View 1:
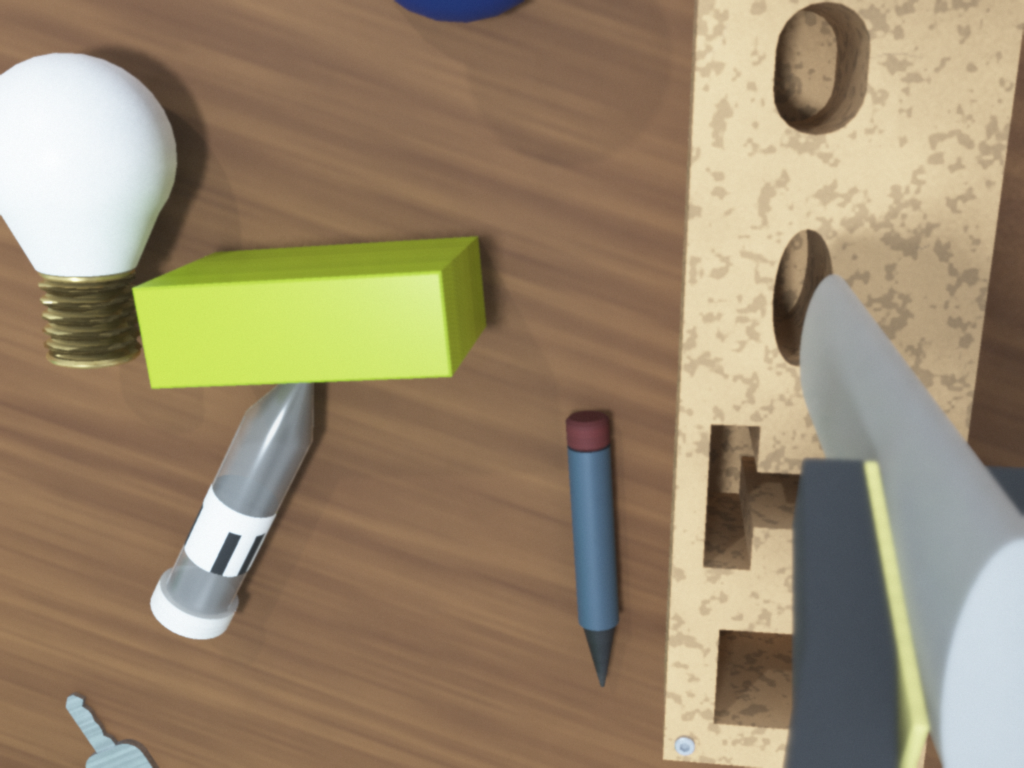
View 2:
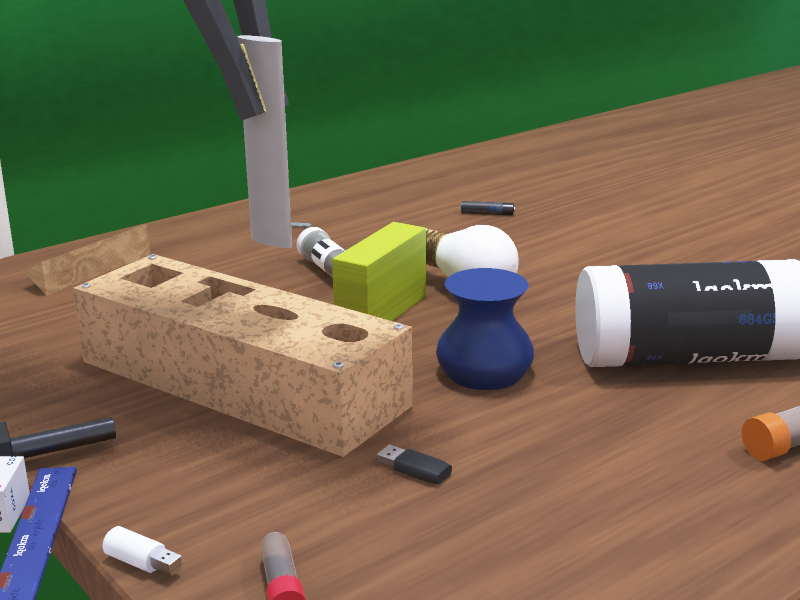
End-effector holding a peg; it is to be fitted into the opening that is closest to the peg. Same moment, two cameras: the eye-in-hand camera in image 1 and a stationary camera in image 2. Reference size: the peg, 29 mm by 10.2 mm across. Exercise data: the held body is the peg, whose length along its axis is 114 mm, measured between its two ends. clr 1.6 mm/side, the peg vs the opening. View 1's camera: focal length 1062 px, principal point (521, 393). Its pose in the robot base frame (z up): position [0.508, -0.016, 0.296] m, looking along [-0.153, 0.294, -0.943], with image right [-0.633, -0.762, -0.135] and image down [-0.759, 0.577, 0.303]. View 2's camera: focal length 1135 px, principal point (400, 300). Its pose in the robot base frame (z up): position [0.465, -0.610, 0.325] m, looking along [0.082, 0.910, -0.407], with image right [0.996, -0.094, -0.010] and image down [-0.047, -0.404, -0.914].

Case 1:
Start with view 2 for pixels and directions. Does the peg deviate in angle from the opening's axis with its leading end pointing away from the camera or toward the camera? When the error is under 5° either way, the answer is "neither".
neither
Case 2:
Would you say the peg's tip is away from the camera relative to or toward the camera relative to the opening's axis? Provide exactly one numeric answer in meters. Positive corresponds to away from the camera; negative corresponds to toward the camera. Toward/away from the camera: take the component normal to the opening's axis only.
0.000
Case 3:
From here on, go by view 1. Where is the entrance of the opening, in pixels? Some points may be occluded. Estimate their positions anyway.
(802, 299)
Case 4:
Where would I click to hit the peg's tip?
(827, 349)
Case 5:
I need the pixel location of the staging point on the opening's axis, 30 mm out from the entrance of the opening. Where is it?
(819, 331)
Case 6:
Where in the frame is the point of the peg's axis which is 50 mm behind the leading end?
(874, 439)
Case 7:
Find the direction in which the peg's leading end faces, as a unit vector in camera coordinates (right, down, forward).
[0.13, -0.30, 0.94]
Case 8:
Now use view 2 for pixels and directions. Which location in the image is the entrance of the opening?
(275, 312)
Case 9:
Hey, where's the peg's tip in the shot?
(271, 242)
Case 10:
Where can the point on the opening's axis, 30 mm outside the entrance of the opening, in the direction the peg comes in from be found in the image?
(272, 264)
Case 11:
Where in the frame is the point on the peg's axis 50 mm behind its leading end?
(266, 157)
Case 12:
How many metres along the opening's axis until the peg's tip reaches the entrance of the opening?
0.043 m
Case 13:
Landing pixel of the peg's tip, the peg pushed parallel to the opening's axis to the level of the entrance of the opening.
(275, 312)
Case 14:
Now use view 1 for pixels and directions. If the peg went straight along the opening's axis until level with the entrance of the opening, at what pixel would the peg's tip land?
(801, 299)
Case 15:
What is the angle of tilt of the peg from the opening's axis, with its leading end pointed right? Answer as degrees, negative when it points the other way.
0
